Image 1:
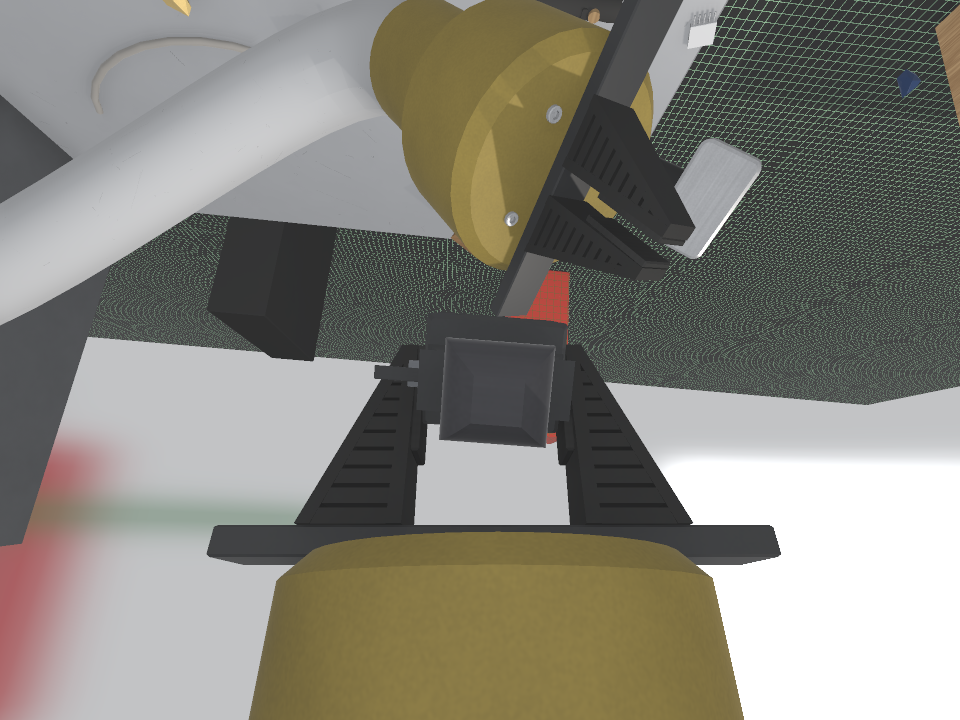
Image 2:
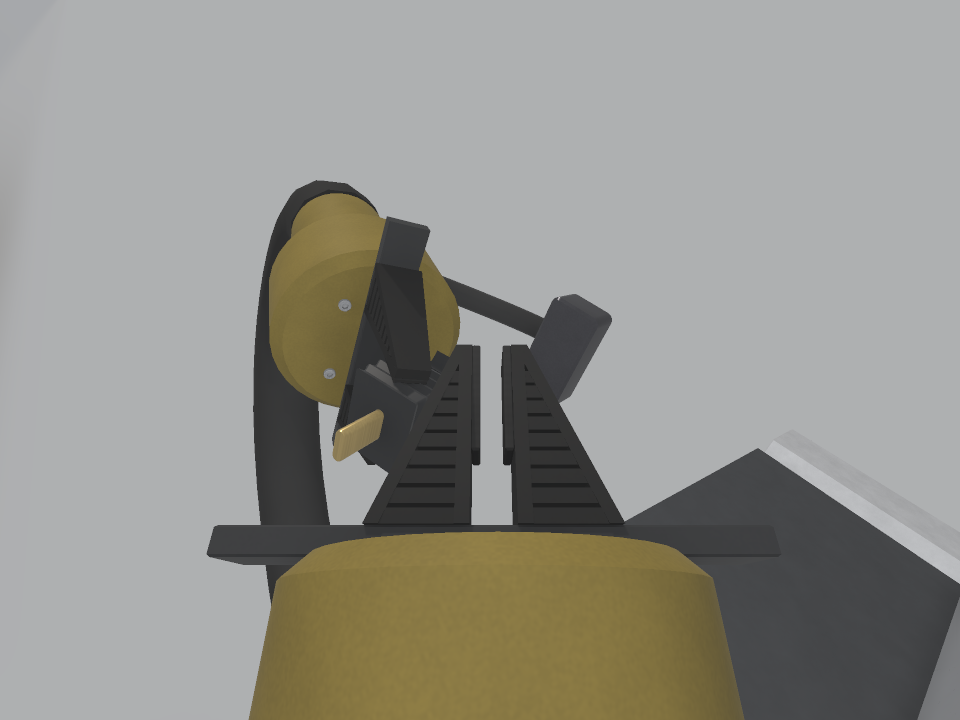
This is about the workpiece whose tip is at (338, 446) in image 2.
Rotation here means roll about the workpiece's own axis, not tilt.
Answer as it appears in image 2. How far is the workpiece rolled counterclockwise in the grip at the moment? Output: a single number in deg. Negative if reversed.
4.4
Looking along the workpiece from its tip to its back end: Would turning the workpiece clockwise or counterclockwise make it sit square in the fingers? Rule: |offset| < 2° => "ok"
Clockwise
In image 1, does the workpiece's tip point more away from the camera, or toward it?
Away
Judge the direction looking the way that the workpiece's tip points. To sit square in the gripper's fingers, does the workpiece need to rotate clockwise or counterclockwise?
Counterclockwise
